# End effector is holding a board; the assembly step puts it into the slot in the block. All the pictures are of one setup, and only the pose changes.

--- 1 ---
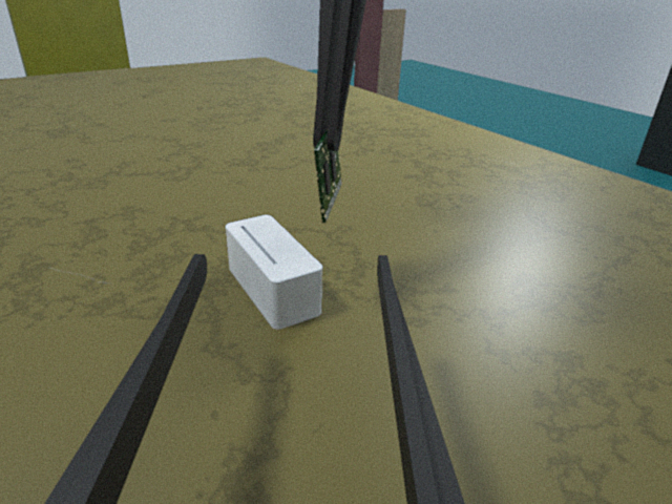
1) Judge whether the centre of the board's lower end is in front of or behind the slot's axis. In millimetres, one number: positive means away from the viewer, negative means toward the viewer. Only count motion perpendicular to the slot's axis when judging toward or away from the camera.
-7.6

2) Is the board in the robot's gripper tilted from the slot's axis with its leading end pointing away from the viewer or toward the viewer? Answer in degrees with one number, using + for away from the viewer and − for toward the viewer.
-1

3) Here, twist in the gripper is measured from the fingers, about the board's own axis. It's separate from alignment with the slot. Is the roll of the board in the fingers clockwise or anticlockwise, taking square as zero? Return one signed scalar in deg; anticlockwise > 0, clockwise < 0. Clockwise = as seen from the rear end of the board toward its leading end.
+7

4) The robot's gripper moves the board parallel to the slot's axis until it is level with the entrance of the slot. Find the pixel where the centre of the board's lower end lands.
(331,251)

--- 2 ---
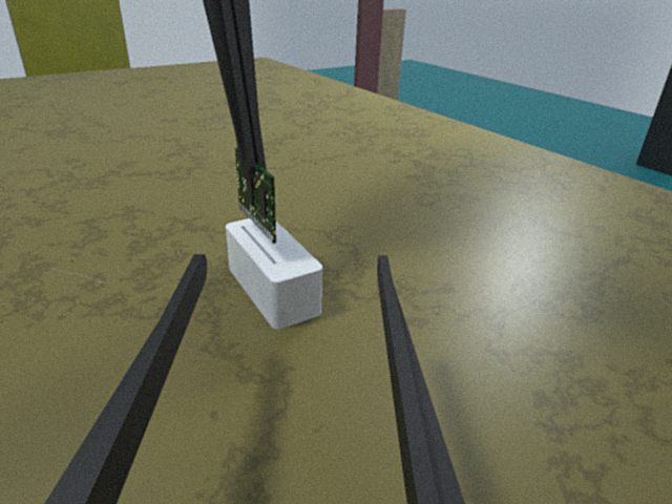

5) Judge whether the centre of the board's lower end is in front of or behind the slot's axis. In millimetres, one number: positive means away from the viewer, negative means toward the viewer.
0.0

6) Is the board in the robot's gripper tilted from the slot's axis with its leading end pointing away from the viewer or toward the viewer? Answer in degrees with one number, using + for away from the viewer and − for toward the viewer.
0

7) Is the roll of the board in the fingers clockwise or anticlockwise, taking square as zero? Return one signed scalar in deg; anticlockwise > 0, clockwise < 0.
0

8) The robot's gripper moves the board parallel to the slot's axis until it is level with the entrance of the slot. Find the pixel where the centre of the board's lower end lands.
(257,243)

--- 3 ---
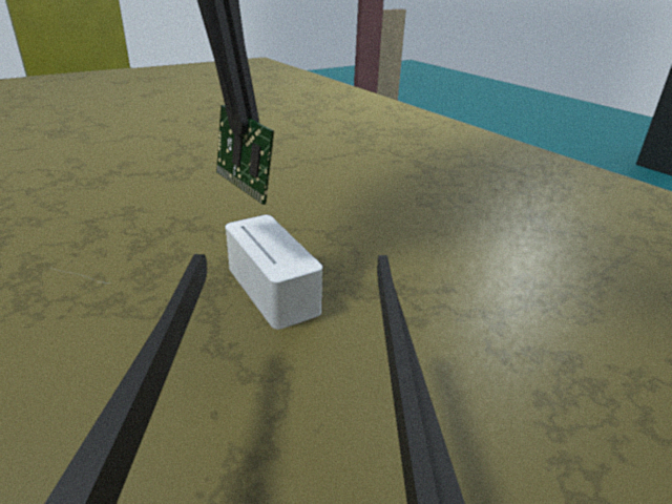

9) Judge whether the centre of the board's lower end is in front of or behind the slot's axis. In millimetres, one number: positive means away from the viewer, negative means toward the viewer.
-1.4

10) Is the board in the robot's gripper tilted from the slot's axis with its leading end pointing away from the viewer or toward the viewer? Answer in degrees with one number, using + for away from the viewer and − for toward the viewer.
-3

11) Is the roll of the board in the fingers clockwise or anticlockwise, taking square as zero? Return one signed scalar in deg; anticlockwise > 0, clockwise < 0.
0

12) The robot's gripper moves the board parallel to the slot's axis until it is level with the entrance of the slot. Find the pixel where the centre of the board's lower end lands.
(243,246)

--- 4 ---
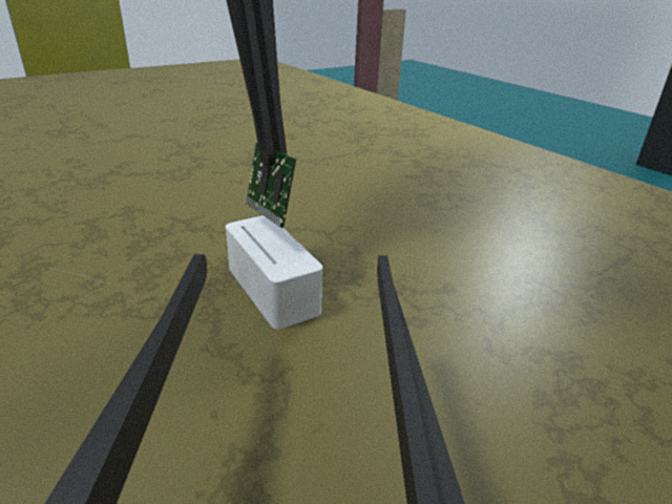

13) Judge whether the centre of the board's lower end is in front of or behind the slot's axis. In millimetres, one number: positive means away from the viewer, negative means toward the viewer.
+6.5

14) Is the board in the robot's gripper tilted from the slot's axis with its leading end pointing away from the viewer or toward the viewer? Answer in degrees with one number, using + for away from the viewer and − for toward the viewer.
-13

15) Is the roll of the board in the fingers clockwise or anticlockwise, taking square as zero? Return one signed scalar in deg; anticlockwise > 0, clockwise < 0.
+1

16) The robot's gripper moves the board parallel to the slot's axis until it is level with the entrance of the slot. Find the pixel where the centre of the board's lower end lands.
(264,236)

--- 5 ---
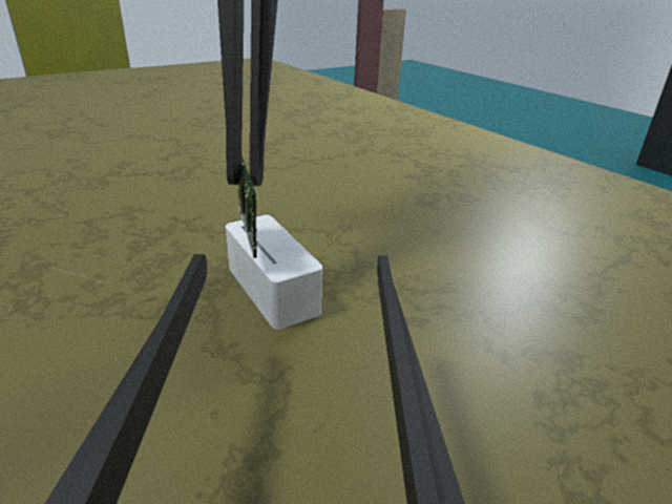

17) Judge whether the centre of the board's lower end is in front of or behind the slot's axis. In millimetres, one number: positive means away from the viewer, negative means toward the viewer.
-6.8

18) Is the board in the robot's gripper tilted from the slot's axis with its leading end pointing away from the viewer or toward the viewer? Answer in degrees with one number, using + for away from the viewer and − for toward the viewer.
+6

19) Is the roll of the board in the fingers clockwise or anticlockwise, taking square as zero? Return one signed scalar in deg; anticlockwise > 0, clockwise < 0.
+26

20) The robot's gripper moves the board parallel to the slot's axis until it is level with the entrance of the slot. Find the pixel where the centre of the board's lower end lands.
(248,251)

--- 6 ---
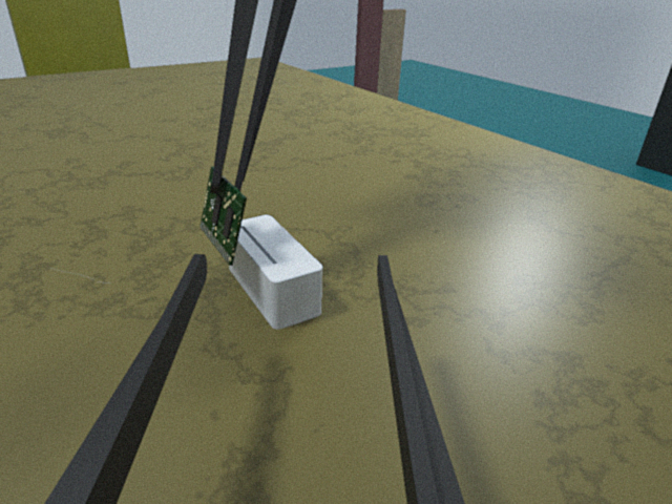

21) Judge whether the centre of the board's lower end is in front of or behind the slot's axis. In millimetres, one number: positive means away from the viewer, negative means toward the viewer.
-4.0

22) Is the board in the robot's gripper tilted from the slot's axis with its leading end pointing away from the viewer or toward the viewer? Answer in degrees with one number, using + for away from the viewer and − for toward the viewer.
-6

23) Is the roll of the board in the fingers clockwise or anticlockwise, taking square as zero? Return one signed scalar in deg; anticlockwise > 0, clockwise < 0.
+26

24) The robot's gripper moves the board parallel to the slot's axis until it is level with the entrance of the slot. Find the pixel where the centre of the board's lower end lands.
(215,251)

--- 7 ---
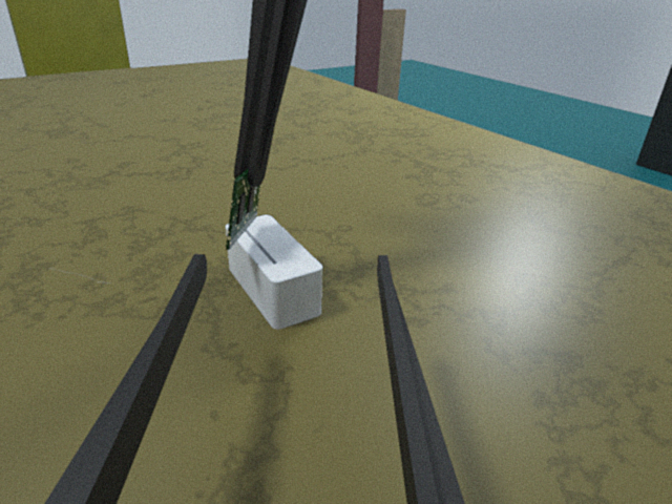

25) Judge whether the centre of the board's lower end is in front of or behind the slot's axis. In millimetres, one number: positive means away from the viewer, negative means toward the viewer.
-2.5

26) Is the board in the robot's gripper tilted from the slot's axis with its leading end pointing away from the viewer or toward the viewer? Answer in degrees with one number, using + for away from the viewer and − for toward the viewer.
-4

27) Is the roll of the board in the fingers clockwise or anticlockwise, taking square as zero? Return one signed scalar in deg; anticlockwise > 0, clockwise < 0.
+13

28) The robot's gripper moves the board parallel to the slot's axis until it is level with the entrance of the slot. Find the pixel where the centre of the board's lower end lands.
(243,247)

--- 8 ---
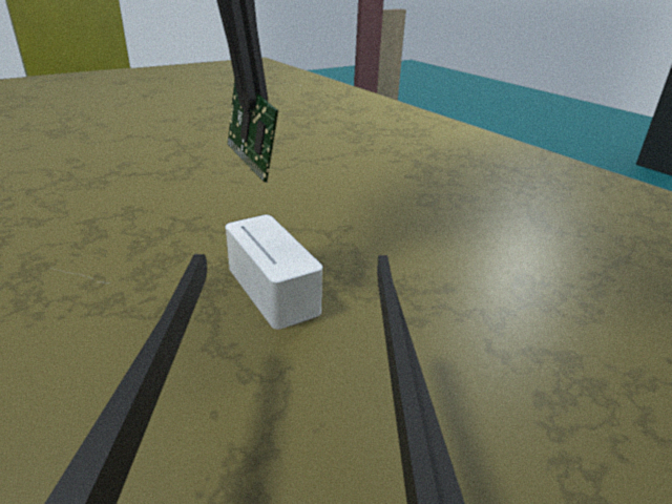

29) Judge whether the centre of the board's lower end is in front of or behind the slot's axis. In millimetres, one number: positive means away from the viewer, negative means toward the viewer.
+6.5

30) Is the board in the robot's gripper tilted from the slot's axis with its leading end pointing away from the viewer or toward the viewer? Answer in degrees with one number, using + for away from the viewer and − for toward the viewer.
+3

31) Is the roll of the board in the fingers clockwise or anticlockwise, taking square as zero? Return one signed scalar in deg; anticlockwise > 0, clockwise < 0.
-3

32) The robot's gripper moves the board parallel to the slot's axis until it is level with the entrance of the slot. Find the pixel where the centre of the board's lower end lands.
(250,237)
